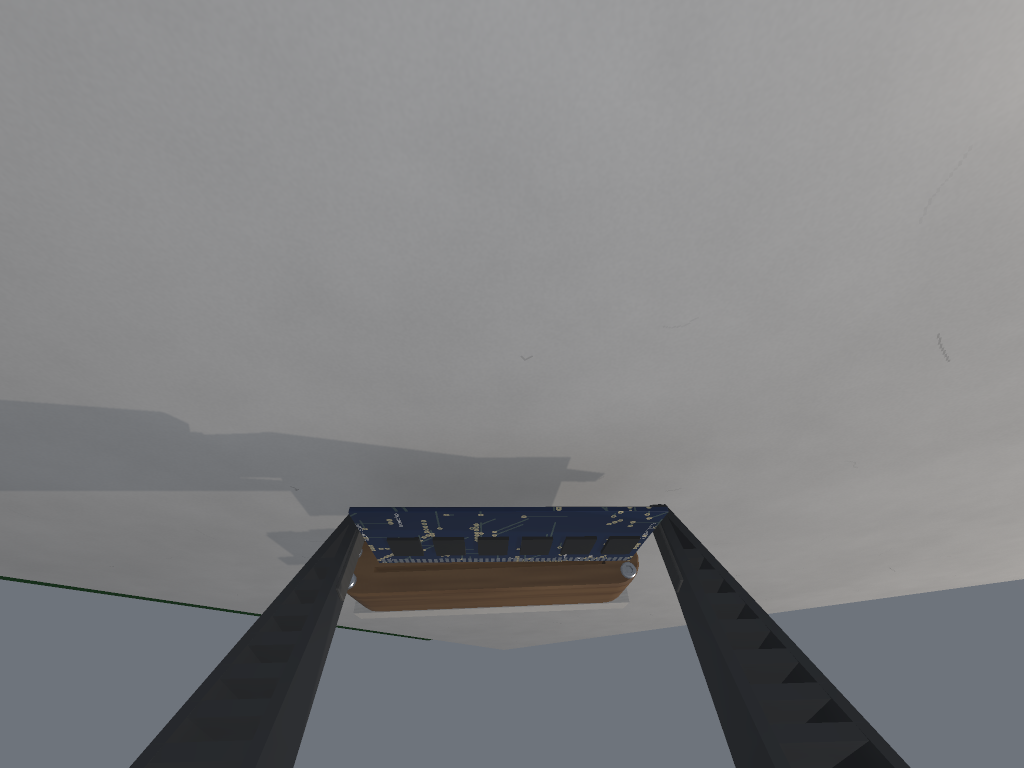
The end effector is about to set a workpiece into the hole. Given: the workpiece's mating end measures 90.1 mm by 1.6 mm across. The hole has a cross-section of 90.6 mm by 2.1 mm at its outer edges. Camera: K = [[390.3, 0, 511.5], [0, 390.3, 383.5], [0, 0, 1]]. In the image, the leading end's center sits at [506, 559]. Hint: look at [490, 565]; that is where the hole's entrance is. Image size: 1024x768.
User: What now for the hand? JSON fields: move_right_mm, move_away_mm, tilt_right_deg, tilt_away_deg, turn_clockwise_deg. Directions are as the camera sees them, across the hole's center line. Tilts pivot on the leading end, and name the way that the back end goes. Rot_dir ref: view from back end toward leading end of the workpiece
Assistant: {"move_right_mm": -6.2, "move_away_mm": 2.8, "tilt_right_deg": -3, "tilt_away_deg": -1, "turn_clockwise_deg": -1}
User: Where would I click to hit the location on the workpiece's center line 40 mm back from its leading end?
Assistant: [511, 512]
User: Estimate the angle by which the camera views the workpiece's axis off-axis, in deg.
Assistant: 18 degrees
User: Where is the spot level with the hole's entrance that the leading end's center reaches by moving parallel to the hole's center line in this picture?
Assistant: [506, 570]
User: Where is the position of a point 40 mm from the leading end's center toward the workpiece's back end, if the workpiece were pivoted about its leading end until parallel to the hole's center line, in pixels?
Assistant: [504, 516]
